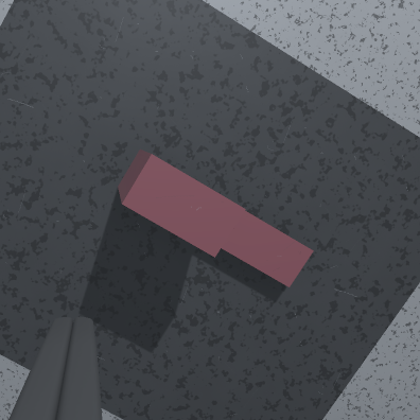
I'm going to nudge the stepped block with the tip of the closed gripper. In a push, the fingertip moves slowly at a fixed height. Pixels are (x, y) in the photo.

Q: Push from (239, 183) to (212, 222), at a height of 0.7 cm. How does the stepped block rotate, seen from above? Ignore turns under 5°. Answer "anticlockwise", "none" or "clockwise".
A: clockwise
